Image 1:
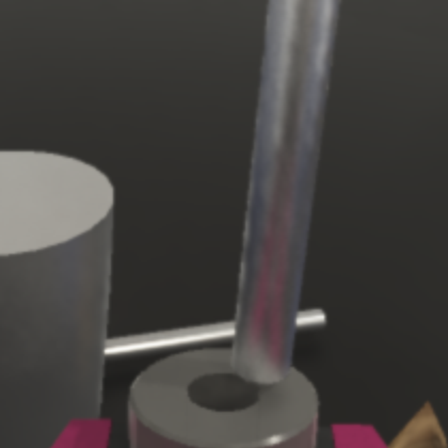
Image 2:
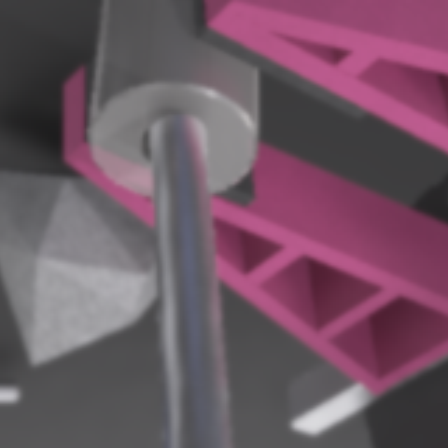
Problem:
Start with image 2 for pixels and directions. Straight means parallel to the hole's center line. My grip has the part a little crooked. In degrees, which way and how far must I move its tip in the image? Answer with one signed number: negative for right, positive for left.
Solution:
-5°
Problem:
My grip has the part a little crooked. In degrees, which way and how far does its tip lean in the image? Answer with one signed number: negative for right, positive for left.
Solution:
5°
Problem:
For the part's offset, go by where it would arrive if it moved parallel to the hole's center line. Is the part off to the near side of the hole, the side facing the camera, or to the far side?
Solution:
near
